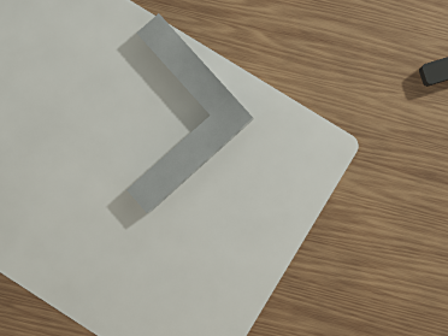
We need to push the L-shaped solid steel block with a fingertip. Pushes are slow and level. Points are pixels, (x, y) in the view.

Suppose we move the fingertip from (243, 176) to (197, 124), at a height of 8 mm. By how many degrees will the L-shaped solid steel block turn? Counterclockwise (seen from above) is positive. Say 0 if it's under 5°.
0
